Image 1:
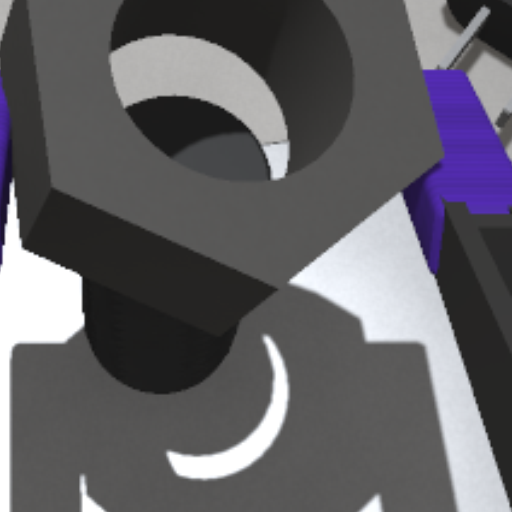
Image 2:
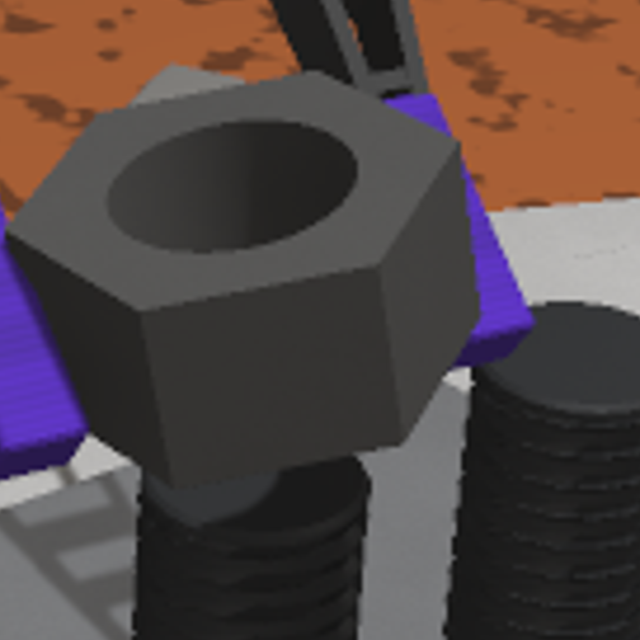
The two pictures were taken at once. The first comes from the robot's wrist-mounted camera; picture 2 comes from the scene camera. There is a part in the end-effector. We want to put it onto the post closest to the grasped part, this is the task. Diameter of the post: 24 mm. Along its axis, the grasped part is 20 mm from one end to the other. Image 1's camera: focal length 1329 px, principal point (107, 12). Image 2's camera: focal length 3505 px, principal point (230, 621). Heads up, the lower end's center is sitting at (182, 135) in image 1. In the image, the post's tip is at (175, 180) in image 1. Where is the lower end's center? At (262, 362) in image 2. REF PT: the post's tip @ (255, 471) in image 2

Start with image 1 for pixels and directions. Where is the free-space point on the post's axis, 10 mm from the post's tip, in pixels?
(179, 146)
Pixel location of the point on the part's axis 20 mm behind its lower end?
(232, 63)
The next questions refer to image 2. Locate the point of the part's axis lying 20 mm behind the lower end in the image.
(232, 188)
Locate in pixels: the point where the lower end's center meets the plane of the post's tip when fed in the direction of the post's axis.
(254, 472)
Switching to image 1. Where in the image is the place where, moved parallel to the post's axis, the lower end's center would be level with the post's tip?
(176, 180)
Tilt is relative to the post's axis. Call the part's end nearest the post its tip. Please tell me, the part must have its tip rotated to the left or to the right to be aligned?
To the right.
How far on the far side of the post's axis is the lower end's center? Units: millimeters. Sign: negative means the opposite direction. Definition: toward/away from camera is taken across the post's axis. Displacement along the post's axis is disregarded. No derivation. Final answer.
0
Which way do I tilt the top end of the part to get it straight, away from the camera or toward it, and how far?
Away from the camera, 2 degrees
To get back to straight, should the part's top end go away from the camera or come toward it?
Away
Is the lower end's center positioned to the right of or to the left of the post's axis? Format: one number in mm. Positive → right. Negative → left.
0
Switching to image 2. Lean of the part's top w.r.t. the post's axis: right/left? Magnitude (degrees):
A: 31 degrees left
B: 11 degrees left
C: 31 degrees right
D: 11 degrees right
B
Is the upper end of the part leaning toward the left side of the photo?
Yes
